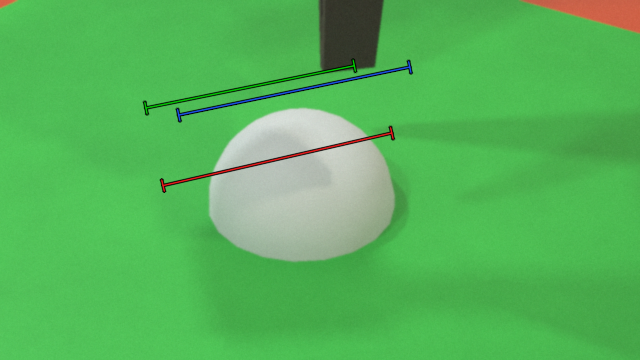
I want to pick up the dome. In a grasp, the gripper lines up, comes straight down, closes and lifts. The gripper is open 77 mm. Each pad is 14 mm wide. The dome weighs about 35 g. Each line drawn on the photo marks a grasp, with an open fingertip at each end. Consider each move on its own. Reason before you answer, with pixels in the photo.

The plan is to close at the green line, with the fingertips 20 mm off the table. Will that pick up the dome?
Open fingertips: (145, 108) and (354, 65)
Way in: clear.
Between the pads: nothing. They close 14 mm to the side of it.
Answer: No

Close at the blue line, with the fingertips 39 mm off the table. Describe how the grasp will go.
Open fingertips: (178, 115) and (409, 67)
Way in: clear.
Between the pads: nothing. They close 9 mm short of it.
Answer: The fingers miss it, and close on air.
